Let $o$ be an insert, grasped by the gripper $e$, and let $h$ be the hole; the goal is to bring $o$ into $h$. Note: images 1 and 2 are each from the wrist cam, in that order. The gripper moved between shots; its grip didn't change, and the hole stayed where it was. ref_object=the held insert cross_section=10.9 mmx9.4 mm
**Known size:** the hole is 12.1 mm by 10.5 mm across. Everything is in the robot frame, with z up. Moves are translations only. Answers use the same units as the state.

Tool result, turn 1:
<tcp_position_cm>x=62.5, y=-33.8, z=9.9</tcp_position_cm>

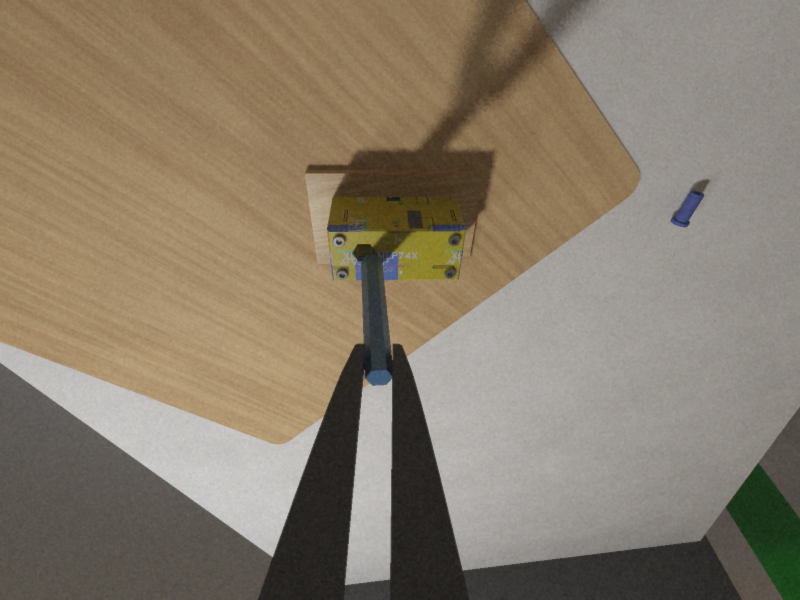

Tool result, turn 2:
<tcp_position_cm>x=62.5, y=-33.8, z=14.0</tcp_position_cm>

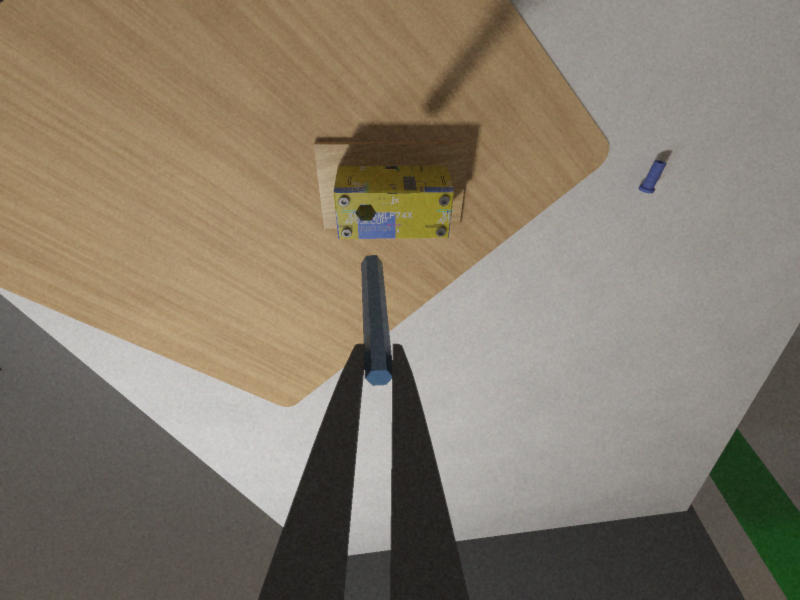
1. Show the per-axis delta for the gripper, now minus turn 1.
x=0.0, y=0.0, z=4.1
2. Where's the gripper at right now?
x=62.5, y=-33.8, z=14.0
